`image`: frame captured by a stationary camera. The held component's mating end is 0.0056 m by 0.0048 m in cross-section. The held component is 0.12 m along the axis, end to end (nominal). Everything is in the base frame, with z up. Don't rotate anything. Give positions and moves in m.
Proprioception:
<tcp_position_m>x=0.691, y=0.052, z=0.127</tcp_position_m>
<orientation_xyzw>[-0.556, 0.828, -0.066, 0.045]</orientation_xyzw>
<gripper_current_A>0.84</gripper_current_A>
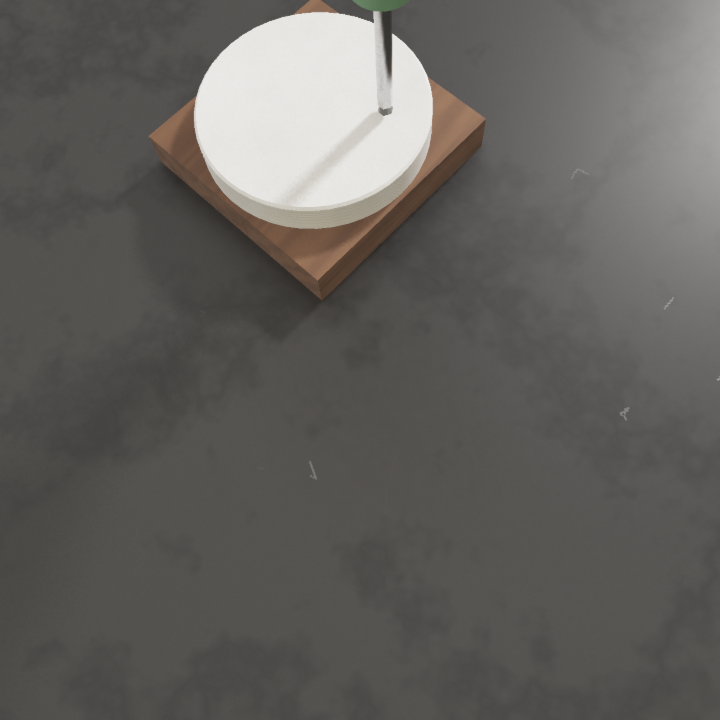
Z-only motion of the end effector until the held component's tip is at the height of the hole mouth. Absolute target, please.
x=0.691, y=0.052, z=0.124

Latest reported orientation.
[-0.556, 0.828, -0.066, 0.045]
